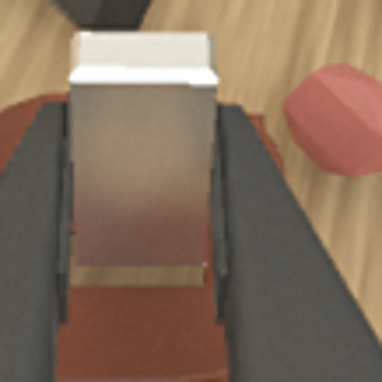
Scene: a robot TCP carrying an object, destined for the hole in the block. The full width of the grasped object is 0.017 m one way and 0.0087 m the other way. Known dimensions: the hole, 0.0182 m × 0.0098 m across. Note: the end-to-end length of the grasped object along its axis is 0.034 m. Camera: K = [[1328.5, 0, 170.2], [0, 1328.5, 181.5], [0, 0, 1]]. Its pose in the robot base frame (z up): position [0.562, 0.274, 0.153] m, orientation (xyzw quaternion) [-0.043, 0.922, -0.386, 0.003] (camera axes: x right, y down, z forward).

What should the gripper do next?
It's lined up and straight, so slide it straight in.
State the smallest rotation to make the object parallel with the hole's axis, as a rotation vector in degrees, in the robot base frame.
[0, 0, 0]
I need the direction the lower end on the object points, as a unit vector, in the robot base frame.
[0.00, 0.00, -1.00]
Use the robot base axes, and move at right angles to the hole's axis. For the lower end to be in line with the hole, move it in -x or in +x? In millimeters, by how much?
+x, 0.4 mm
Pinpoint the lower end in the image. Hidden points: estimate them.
(139, 247)
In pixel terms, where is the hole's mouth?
(137, 253)
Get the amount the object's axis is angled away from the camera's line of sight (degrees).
43°
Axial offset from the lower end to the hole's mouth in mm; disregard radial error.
1.2 mm
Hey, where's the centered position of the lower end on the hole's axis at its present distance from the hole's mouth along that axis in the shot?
(137, 247)
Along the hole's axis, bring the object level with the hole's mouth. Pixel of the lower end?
(139, 253)
